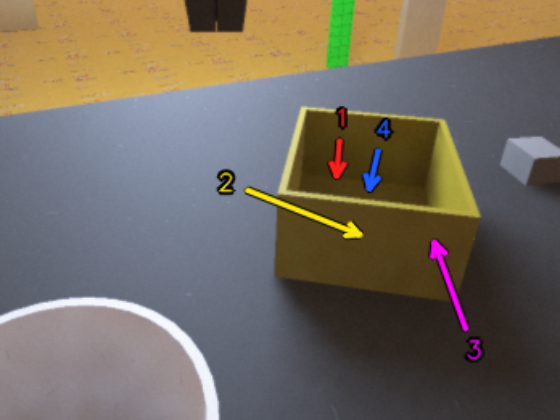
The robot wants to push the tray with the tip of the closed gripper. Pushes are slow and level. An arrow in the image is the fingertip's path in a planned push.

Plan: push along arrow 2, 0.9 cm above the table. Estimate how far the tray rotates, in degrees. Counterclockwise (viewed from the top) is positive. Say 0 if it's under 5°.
18
